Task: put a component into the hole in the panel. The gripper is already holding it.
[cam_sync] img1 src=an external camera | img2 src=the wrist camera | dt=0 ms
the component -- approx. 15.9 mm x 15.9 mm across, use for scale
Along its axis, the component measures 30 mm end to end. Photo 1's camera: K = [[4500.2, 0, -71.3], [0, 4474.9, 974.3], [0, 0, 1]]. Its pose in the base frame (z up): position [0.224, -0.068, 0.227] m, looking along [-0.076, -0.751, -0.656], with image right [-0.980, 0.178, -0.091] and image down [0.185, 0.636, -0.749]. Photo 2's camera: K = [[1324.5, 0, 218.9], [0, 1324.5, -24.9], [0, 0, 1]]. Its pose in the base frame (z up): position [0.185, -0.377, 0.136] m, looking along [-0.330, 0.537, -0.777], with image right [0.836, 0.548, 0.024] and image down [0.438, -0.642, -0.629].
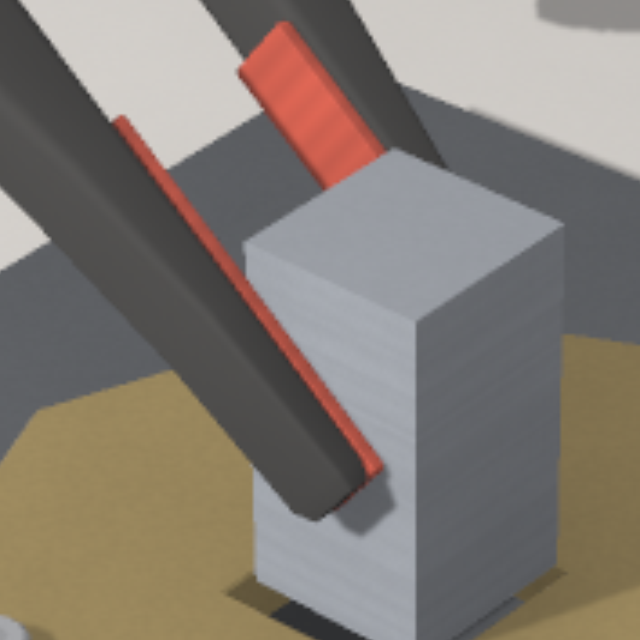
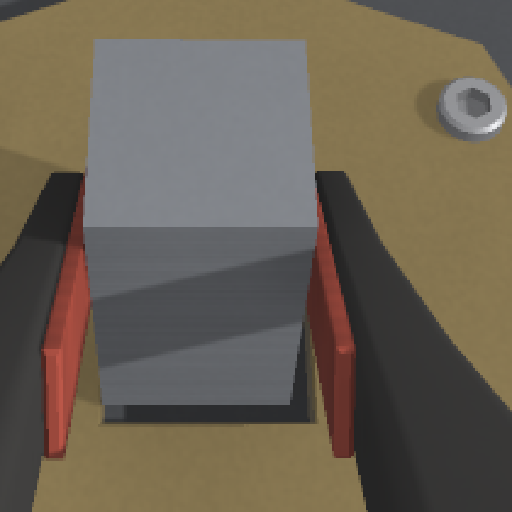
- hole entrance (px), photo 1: (395, 580)
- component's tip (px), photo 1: (406, 572)
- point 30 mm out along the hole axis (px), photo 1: (385, 239)
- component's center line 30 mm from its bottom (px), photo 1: (404, 233)
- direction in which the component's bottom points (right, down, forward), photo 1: [0.08, 0.74, 0.67]
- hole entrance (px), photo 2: (207, 321)
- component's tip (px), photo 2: (196, 317)
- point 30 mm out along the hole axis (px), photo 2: (214, 141)
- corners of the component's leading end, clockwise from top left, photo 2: (110, 237), (281, 237), (289, 404), (102, 404)
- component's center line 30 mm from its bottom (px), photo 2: (200, 128)
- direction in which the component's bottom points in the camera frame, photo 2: [-0.02, 0.65, 0.76]
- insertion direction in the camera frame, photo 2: [-0.02, 0.63, 0.78]
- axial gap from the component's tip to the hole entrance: 0.3 mm
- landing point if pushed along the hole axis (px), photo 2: (196, 318)
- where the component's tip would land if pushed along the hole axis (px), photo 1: (406, 575)
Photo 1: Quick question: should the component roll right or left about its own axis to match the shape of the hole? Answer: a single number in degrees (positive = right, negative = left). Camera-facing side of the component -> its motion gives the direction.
0
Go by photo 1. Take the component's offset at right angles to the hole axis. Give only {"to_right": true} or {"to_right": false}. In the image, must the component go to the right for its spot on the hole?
{"to_right": false}
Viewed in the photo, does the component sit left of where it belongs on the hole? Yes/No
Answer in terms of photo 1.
No
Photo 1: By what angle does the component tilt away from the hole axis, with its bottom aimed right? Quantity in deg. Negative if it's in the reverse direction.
-1
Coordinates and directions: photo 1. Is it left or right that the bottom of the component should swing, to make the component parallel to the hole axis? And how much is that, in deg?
right, 1°
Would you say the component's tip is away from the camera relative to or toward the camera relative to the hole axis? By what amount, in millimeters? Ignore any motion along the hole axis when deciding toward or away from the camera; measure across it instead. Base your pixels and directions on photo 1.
away, 0.6 mm
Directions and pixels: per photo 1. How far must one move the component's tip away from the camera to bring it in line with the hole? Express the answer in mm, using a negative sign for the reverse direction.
-0.6
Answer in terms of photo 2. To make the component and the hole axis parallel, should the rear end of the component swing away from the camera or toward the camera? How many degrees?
toward, 1°
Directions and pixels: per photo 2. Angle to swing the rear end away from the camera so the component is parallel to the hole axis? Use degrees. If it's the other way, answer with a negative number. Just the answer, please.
-1
